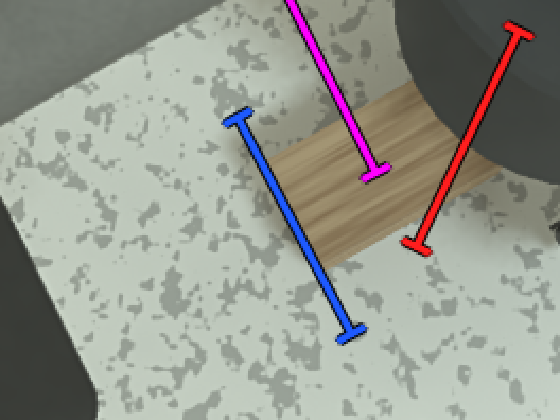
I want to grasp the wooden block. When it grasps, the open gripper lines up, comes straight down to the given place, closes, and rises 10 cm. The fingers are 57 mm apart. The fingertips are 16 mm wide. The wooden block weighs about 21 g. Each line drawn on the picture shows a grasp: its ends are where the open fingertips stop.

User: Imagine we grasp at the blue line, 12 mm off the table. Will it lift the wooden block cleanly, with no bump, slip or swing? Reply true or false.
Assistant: true
